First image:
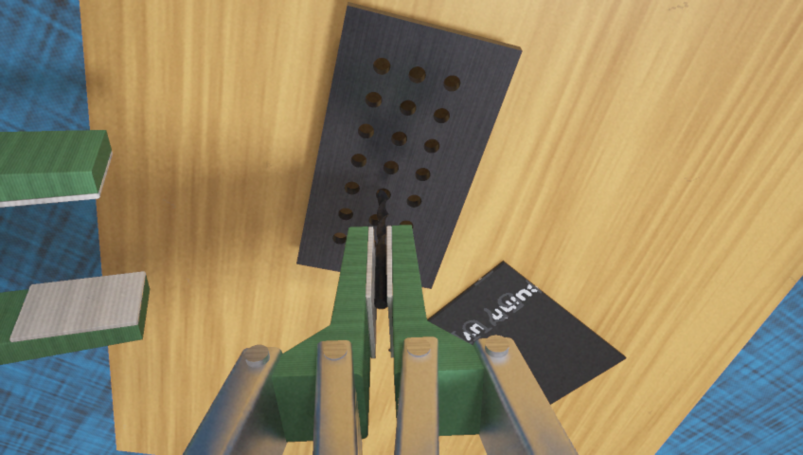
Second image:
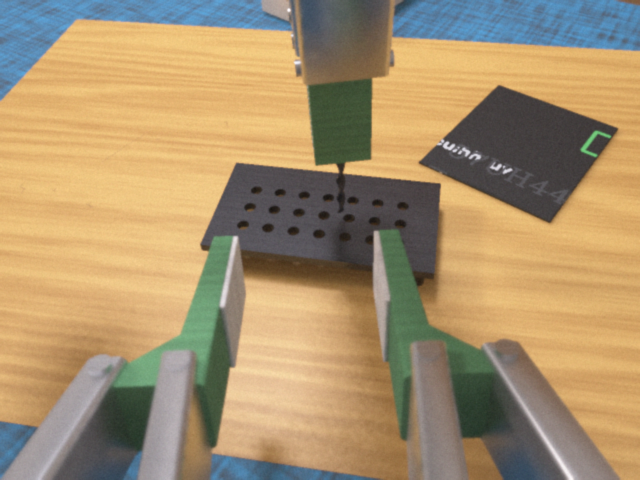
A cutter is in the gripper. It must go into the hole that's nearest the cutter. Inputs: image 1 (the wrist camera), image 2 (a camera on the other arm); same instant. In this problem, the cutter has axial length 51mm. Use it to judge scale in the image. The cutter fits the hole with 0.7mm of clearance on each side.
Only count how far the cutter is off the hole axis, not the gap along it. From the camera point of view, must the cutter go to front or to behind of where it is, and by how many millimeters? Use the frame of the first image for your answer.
To behind, 3.3 mm

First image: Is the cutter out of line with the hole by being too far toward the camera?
Yes
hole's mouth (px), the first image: (383, 194)
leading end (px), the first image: (383, 193)
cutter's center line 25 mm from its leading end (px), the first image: (382, 241)
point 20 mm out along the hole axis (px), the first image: (382, 230)
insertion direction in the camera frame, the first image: [-0.02, -0.58, 0.81]
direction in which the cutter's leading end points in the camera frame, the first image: [-0.02, -0.58, 0.81]
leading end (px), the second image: (340, 210)
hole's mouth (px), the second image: (349, 218)
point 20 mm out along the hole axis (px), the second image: (349, 181)
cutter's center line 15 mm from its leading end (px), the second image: (340, 182)
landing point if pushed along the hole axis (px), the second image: (341, 218)
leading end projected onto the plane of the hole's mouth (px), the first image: (383, 186)

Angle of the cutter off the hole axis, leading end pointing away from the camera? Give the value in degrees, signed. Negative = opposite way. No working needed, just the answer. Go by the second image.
0.0
